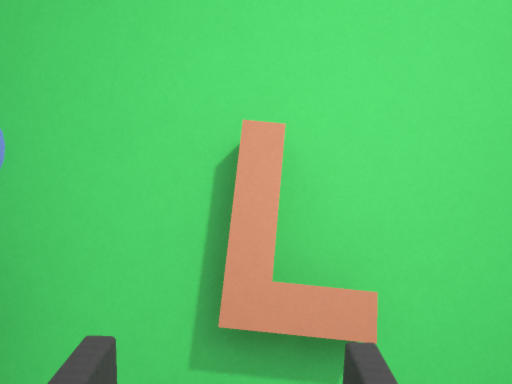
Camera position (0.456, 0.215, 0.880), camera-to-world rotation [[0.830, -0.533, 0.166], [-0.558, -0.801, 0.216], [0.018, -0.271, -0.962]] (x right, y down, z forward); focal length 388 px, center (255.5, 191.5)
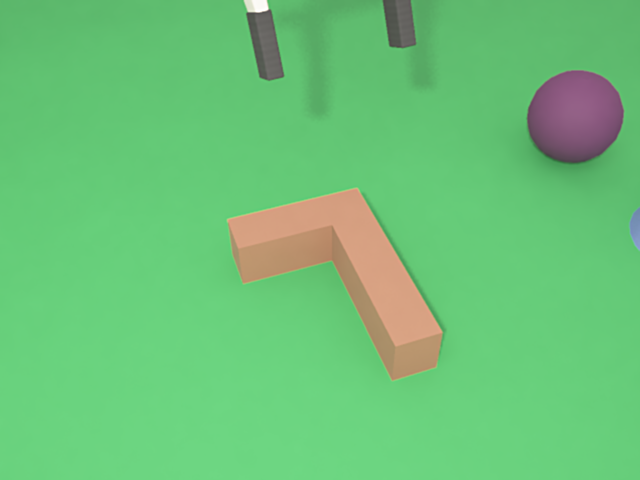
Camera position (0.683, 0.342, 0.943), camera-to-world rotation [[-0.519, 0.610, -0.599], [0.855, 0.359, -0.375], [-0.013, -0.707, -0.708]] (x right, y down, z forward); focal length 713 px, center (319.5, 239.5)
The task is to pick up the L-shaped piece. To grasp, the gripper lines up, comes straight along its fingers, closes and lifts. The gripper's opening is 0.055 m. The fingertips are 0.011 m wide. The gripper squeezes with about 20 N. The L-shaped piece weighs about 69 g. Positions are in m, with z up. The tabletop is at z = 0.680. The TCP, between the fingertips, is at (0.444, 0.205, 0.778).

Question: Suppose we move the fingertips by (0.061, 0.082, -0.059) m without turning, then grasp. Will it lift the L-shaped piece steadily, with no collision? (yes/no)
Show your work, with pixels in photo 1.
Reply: Open fingertips: (190, 102) and (309, 106)
Their height above the table: 0.039 m
Way in: clear.
Between the pads: nothing. They close 0.028 m to the side of it.
Answer: no

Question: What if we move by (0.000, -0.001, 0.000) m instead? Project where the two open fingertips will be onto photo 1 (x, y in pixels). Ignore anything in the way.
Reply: (119, 366) and (346, 372)

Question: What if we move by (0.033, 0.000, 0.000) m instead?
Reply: (230, 285) and (443, 290)
